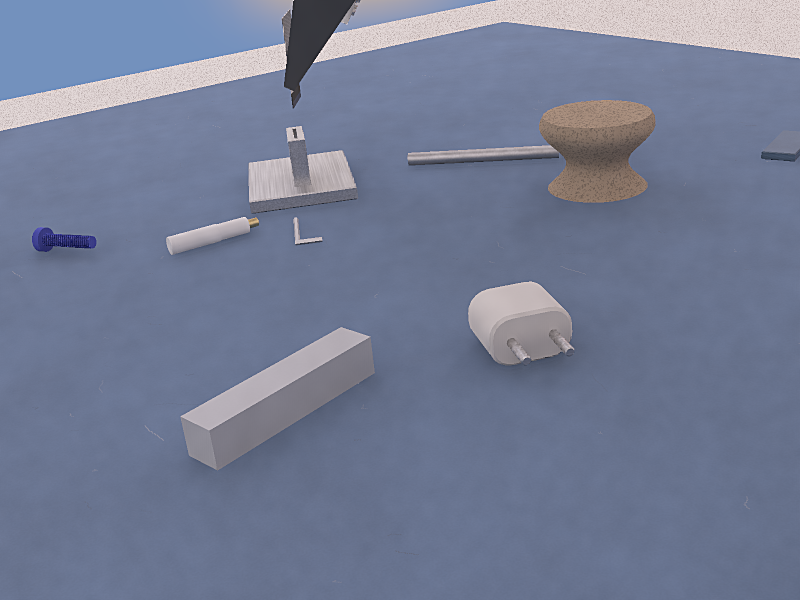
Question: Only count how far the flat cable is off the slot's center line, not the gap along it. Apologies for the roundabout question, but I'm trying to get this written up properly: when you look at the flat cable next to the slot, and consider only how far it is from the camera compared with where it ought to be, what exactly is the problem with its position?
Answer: It's too far from the camera
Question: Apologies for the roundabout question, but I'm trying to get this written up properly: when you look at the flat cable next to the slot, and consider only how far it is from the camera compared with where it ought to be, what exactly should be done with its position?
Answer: Move it closer to the camera
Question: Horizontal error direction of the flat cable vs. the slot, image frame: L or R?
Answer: R
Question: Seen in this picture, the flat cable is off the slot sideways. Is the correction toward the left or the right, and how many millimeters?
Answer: Toward the left, 4.2 mm
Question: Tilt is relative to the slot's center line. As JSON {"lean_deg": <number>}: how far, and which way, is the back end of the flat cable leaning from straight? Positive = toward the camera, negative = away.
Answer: {"lean_deg": 5}
